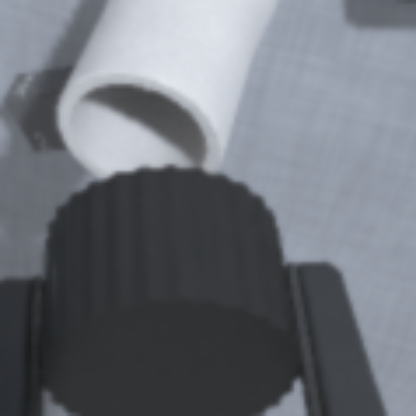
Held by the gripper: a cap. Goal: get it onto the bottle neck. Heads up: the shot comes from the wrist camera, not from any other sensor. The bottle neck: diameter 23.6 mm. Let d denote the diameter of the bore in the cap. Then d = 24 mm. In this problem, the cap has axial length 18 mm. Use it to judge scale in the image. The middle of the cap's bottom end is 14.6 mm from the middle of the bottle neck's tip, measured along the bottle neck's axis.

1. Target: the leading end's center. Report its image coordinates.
(161,242)

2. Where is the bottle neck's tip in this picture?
(137,137)

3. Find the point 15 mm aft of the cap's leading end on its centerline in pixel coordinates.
(169,351)

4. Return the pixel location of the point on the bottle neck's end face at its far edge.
(121,187)

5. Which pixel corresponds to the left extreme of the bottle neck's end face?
(60,108)

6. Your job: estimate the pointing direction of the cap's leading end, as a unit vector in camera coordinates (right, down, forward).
[0.00, -0.65, 0.76]

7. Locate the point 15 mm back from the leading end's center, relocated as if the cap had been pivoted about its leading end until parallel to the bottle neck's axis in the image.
(128,344)

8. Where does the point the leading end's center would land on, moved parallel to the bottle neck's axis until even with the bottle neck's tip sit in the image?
(188,159)

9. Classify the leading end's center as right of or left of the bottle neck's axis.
right

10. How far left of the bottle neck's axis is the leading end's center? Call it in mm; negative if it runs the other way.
-8

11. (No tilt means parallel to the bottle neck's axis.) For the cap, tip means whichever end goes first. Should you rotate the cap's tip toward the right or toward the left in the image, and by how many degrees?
Toward the right, 18°

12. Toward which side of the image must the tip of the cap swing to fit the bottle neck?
Right

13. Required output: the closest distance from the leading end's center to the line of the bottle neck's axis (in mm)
8 mm
